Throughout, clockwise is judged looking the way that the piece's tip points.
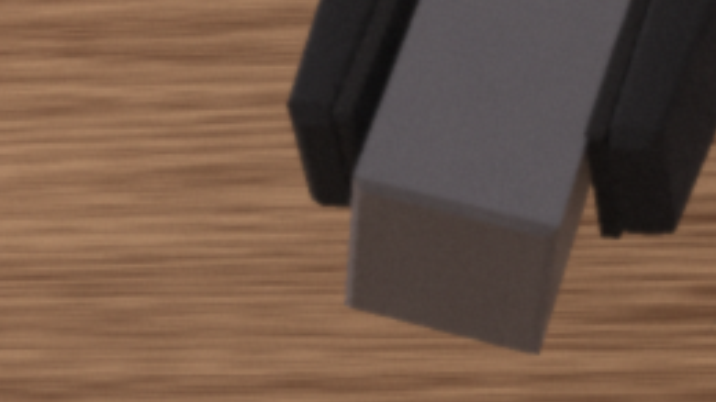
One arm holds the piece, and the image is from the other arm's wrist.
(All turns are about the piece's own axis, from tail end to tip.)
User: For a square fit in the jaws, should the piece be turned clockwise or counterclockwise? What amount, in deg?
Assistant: 13.5° clockwise
